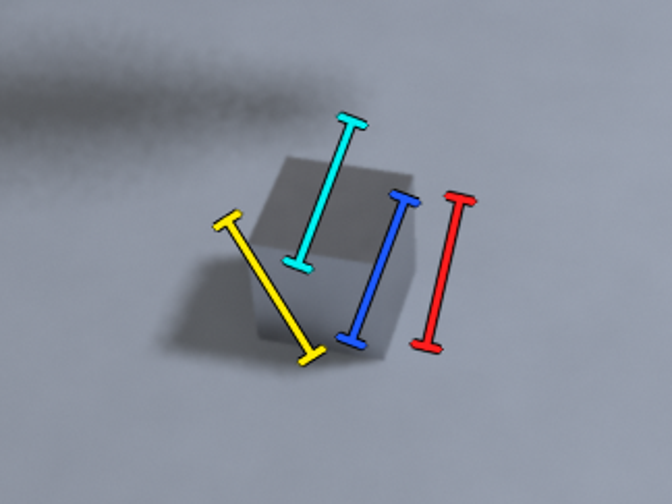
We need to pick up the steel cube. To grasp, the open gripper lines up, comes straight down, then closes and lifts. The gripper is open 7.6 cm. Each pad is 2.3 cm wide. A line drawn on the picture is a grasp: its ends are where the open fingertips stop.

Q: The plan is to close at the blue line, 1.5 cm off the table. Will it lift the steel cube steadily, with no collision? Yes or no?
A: Yes
